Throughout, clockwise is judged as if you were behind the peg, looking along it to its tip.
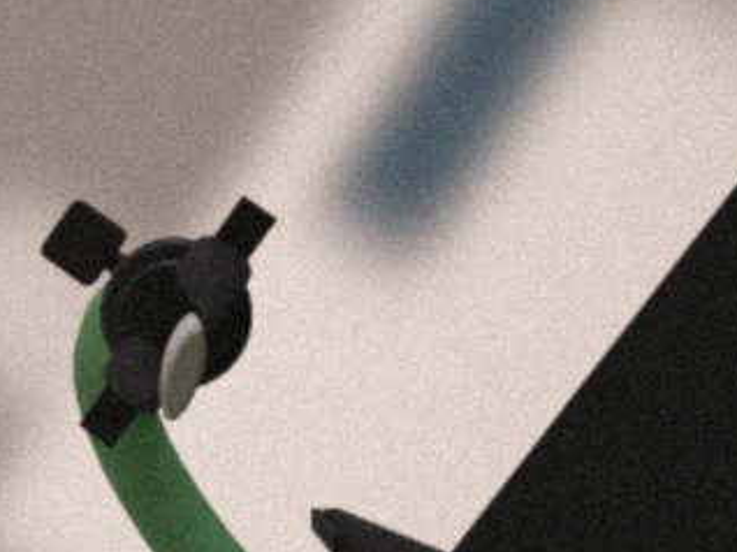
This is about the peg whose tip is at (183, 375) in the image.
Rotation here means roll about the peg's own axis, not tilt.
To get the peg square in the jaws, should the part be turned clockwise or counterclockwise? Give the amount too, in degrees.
counterclockwise, 18°
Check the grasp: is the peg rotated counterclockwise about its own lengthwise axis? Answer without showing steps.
no
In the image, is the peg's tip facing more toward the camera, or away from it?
toward
